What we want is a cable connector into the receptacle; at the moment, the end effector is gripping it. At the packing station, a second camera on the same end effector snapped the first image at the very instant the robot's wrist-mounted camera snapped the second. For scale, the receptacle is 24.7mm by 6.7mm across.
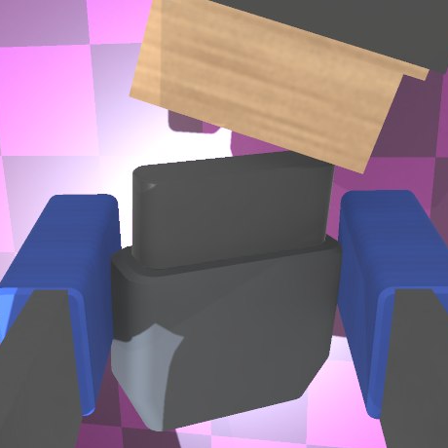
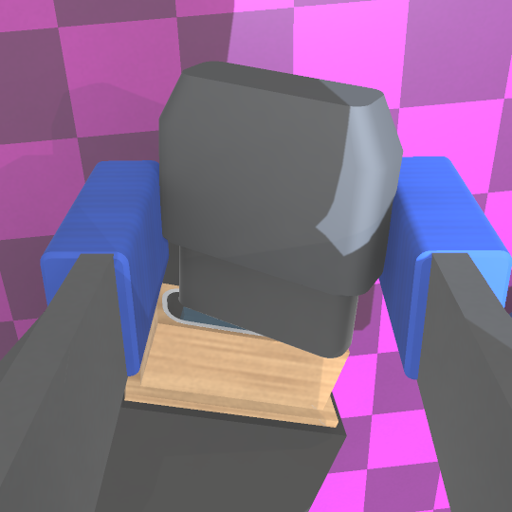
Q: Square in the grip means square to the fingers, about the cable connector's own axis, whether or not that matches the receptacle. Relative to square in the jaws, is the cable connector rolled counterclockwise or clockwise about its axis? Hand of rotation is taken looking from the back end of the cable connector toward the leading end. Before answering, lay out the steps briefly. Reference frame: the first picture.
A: Across its leading end, its midline runs from x=136, y=174 to x=328, y=154
Square in the fingers, that would run from x=130, y=158 to x=346, y=169
So it's rolled about 27° clockwise
So: clockwise

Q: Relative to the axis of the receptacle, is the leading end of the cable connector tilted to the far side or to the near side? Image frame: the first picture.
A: near side

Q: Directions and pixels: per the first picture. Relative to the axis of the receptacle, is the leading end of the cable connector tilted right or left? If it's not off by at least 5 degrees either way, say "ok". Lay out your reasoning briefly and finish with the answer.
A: Leading end at x=237, y=164
30 mm back along its center line: x=221, y=384
If it were straight, that would be at x=168, y=378
The difference has a component of 52.5 px right
At about 7.61 px/mm, that's 52.5 / 7.61 = 6.9 mm
Its back end leans asin(6.9 / 30) = 13° that way, so its leading end points left
So: left

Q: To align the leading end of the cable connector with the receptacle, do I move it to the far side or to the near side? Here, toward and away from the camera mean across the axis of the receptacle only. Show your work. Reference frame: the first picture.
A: The first picture: leading end at x=237, y=164, receptacle at x=249, y=126
The second picture: leading end at x=261, y=320, receptacle at x=251, y=317
Let g be the gap along the axis, d the offset away from the first picture's camera, and s the offset to the right in the first picture
s ≈ 0.0 mm
In the first picture it looks 4.3 mm out along the axis: 0.98 g - 0.21 d = 4.3
In the second picture it looks 0.0 mm out along the axis: 0.83 g + 0.54 d - 0.15 s = 0.0
Solving: g = 3.3 mm, d = -5.1 mm
So: far side

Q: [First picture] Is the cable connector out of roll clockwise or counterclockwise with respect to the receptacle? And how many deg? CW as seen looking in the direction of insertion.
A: 37 degrees clockwise
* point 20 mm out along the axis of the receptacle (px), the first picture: x=201, y=274
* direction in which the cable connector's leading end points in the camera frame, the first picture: [0.03, -0.89, -0.46]
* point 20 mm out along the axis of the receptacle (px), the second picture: x=296, y=195
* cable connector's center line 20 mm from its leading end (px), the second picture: x=271, y=182
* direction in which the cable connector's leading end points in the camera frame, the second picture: [-0.03, 0.87, 0.49]
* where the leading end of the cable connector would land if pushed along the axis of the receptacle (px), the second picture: x=254, y=339
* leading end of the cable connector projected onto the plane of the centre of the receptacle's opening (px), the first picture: x=246, y=136

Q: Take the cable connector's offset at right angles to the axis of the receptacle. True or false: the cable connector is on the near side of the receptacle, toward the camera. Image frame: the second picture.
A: True

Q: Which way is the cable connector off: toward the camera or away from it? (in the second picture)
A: Toward the camera, 4.9 mm.
